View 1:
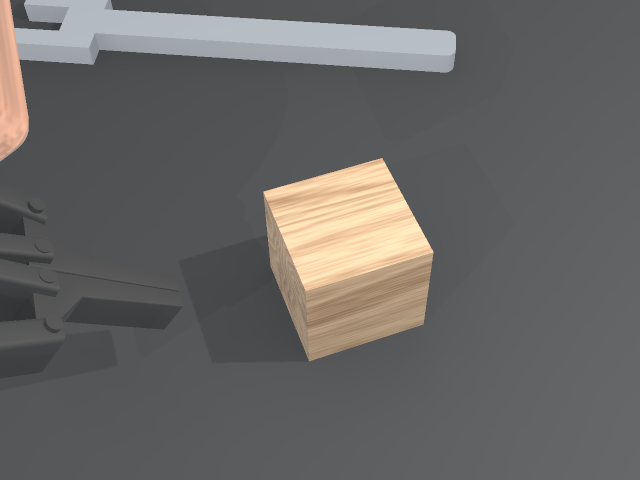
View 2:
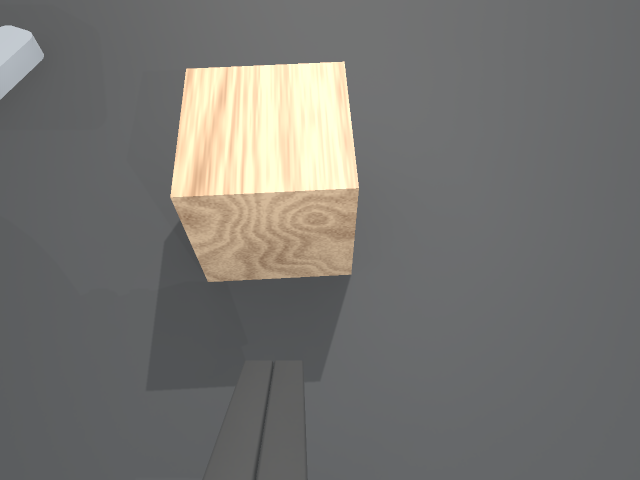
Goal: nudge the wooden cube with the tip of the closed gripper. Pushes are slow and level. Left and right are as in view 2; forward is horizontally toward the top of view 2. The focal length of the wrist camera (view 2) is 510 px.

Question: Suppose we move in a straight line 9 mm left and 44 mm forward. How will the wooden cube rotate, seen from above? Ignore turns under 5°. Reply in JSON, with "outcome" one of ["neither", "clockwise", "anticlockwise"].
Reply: {"outcome": "clockwise"}
